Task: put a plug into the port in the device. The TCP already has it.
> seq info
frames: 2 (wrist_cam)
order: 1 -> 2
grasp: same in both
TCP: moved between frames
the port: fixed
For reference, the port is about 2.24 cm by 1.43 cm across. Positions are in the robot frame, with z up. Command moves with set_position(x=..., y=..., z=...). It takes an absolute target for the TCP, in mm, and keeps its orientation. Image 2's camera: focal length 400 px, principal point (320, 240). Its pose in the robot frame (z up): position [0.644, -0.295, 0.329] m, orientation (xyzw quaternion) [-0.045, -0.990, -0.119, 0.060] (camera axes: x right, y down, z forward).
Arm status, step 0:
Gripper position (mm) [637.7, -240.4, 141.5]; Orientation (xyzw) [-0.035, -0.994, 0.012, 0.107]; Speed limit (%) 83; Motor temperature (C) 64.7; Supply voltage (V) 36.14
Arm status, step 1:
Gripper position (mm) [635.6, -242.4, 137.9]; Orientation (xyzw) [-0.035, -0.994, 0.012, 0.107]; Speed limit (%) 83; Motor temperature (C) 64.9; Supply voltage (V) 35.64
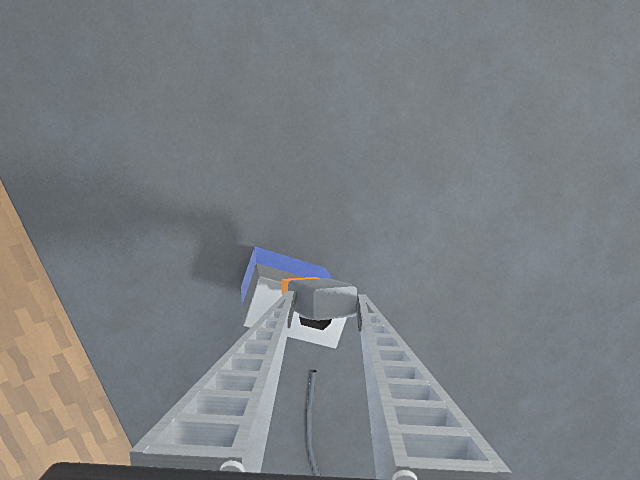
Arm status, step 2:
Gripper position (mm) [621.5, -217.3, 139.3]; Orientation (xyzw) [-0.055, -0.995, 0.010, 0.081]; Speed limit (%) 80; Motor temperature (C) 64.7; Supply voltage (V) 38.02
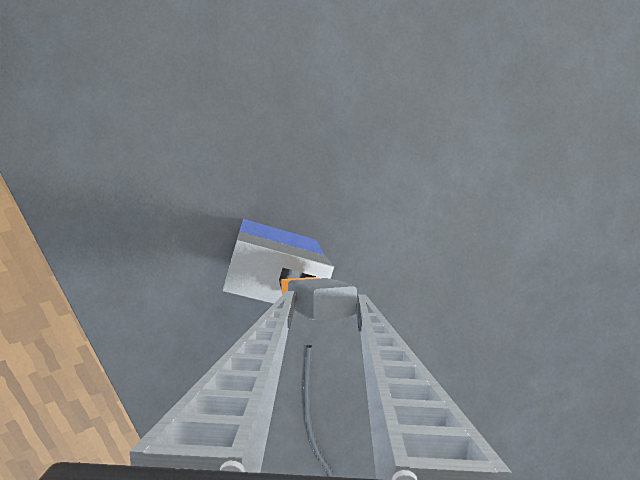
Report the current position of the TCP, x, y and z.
[621.5, -217.3, 139.3]
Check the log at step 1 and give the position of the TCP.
[635.6, -242.4, 137.9]
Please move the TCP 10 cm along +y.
set_position(x=621.5, y=-117.3, z=139.3)
